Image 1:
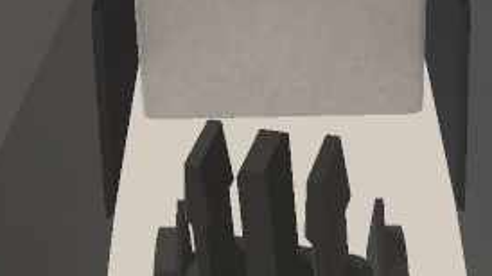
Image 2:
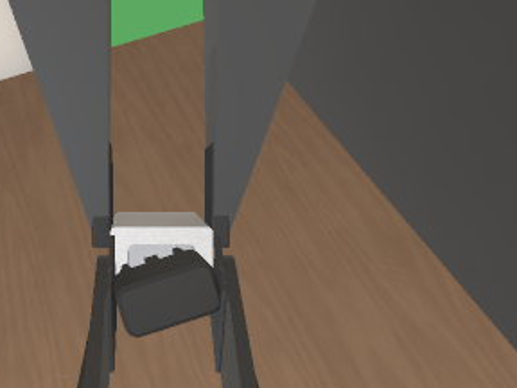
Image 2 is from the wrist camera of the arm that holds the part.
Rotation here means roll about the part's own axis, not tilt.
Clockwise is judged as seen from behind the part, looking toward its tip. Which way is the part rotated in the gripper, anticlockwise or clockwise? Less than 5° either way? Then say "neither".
anticlockwise

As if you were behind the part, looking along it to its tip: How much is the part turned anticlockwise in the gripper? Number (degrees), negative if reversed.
17

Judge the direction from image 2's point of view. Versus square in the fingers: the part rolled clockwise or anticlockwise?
anticlockwise

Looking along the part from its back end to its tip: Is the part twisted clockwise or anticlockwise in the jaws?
anticlockwise
